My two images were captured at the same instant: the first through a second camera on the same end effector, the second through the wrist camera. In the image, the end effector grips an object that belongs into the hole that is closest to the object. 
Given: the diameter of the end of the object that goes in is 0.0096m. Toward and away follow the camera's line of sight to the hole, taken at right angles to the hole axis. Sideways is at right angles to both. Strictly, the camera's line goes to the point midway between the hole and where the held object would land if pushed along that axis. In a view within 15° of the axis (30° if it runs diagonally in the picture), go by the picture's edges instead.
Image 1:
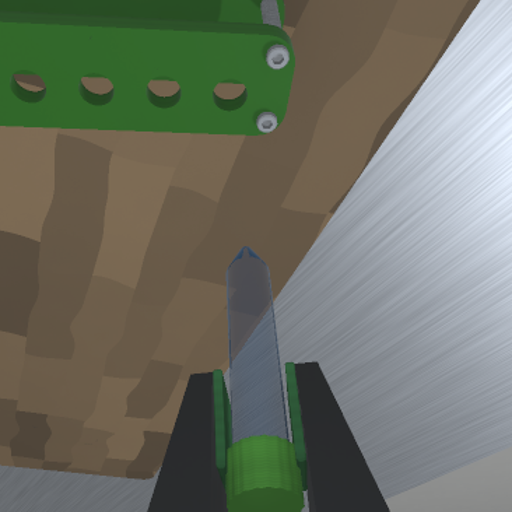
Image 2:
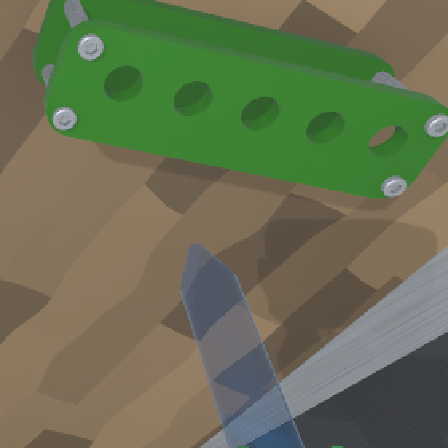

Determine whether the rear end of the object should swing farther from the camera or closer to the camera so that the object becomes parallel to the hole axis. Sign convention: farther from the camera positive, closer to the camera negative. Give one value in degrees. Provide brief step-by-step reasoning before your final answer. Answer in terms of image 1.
Tip at [245, 250]
50 mm back along its center line: [259, 430]
If it were straight, that would be at [262, 452]
The difference has a component of 19.3 px closer to the camera
At about 2.41 px/mm, that's 19.3 / 2.41 = 8.0 mm
Its rear end leans asin(8.0 / 50) = 9° that way, so its tip points farther from the camera
Final answer: +9
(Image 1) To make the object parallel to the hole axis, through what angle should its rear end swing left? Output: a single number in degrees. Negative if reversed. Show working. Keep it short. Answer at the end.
Tip at [245, 250]
50 mm back along its center line: [259, 430]
If it were straight, that would be at [262, 452]
The difference has a component of 1.5 px left
At about 5.71 px/mm, that's 1.5 / 5.71 = 0.3 mm
Its rear end leans asin(0.3 / 50) = 0° that way
Final answer: 0
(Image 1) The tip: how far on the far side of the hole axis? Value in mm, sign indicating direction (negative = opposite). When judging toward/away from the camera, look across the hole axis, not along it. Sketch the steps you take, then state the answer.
Image 1: tip at [245, 250], hole at [229, 95]
Image 2: tip at [195, 247], hole at [123, 84]
Let g be the gap along the axis, d the offset away from image 1's camera, and s the offset to the right in image 1
s ≈ 0.8 mm
In image 1 it looks 33.1 mm out along the axis: 0.54 g + 0.84 d = 33.1
In image 2 it looks 32.1 mm out along the axis: 0.49 g - 0.72 d - 0.49 s = 32.1
Solving: g = 63.9 mm, d = -1.7 mm
Final answer: -1.7
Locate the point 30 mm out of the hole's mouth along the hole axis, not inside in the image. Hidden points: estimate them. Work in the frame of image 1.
[235, 161]
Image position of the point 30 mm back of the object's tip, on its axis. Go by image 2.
[250, 403]
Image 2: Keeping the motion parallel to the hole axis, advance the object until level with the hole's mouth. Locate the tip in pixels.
[119, 89]
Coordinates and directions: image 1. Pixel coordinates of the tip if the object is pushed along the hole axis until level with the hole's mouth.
[232, 90]
